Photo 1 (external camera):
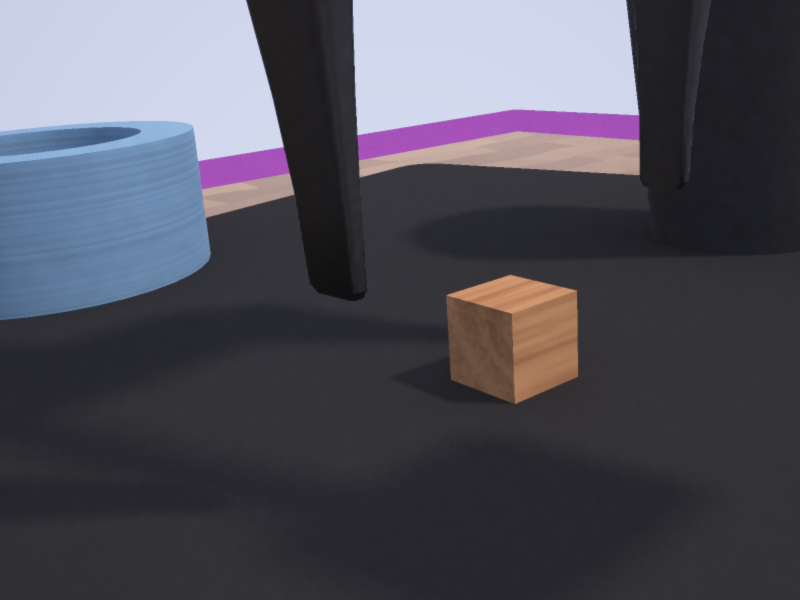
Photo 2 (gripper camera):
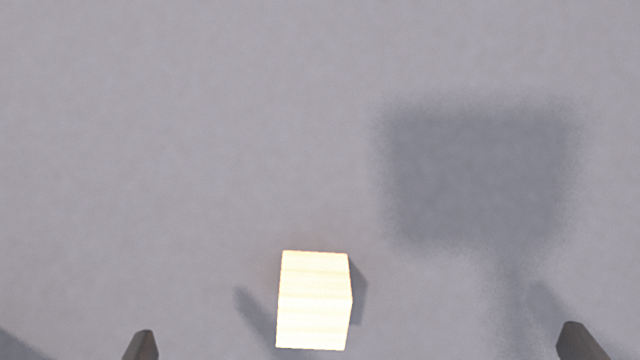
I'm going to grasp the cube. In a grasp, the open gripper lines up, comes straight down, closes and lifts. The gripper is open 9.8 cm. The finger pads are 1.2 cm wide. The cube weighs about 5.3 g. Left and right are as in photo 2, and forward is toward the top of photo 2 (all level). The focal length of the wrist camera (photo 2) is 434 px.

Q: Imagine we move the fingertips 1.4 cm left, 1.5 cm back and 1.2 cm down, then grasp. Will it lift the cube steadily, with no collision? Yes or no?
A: No
